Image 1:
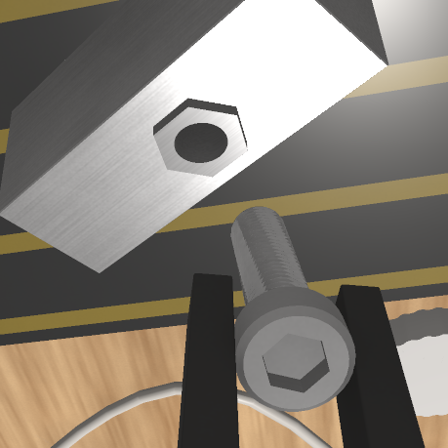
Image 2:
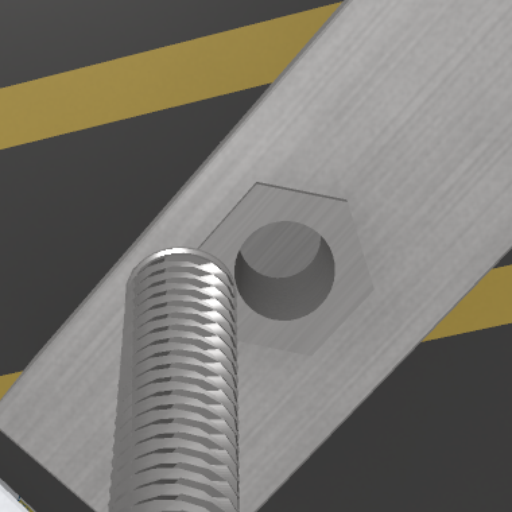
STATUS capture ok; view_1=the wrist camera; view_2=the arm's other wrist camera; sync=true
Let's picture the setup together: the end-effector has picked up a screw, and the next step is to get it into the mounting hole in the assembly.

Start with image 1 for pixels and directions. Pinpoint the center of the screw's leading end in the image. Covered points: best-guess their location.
(257, 231)
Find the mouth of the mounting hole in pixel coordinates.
(200, 143)
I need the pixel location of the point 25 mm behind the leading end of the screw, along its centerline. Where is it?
(270, 273)
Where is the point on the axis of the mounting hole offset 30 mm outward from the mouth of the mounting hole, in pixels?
(205, 237)
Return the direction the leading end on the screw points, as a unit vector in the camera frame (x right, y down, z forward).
[0.07, -0.38, 0.92]
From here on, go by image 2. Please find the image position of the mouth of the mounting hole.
(284, 271)
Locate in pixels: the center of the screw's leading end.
(181, 289)
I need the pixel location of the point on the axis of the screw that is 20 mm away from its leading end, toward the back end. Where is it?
(177, 414)
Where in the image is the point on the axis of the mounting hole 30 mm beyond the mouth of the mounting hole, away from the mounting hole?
(290, 311)
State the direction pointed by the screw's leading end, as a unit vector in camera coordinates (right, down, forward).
[0.06, -0.68, 0.73]
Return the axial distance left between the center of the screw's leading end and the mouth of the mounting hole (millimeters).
26.2
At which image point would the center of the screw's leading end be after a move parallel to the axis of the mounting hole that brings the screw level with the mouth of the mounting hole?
(192, 257)
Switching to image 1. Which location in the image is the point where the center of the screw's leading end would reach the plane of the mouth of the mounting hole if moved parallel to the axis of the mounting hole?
(249, 149)
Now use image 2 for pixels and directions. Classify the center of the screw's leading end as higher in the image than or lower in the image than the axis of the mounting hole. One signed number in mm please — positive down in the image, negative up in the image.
-1.6
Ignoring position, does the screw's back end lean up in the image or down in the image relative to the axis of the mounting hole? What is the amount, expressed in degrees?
28° down
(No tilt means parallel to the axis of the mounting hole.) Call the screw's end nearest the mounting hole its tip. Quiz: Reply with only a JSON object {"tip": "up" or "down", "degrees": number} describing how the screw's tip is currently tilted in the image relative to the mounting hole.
{"tip": "up", "degrees": 28}
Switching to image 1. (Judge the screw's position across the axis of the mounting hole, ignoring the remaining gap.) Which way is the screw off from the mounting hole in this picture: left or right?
right
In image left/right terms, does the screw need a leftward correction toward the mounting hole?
Yes
